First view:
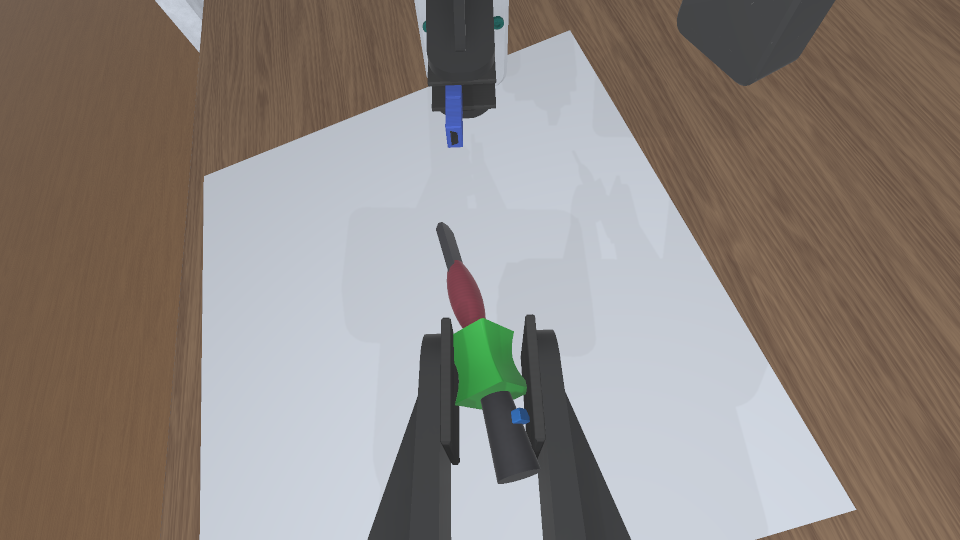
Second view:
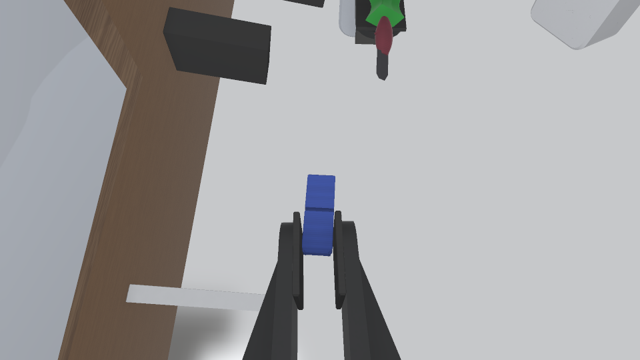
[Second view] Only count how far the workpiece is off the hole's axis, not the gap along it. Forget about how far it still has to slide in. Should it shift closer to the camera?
Yes
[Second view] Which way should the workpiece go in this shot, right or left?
It should go left.
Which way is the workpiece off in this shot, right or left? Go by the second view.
It's off to the right.
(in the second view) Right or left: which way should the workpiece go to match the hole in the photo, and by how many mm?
Left, 20.0 mm
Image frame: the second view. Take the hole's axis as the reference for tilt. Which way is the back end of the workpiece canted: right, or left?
It's canted right.
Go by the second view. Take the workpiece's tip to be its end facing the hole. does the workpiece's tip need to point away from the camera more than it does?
no
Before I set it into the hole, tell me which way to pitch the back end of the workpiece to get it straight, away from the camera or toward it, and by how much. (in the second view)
Away from the camera by 14°
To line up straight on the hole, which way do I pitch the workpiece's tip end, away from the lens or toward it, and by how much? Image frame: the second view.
Toward the lens, 14°
